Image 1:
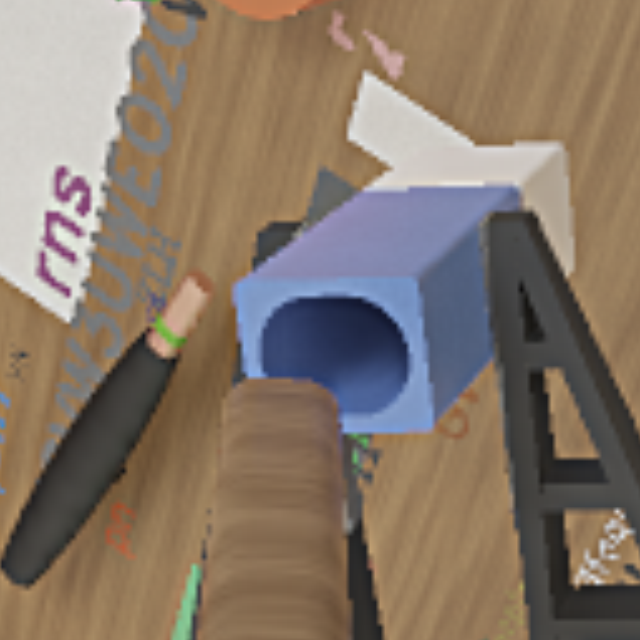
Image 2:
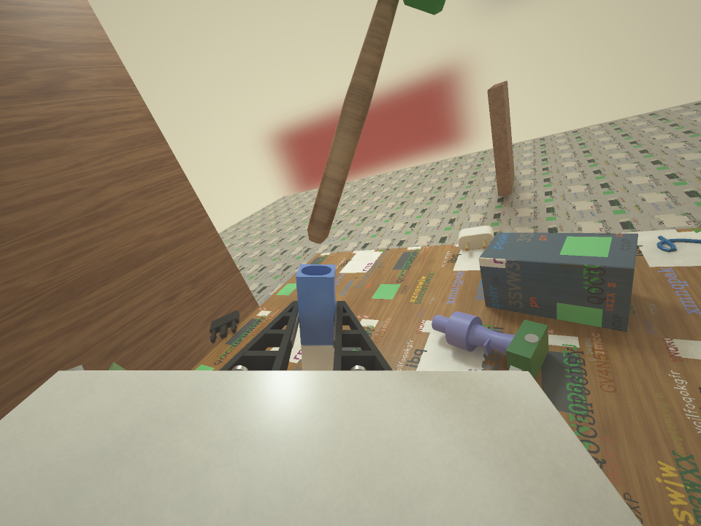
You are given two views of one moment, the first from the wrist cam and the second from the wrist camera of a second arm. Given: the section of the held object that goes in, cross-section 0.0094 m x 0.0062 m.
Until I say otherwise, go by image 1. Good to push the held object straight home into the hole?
Not yet. Swing the held object's tail end 18° left, pivoting on its leading end. Roll it 10° counterclockwise, as seen from its tail end. Then guide it straight in.
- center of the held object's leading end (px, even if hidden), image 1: (282, 403)
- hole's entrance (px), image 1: (334, 356)
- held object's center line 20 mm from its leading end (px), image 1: (279, 479)
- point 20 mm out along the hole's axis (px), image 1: (256, 427)
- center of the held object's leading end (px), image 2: (315, 241)
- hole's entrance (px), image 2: (316, 270)
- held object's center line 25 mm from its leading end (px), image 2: (332, 184)
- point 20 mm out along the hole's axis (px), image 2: (314, 226)
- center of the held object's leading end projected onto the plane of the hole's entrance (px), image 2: (316, 270)
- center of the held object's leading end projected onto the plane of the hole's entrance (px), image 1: (333, 356)
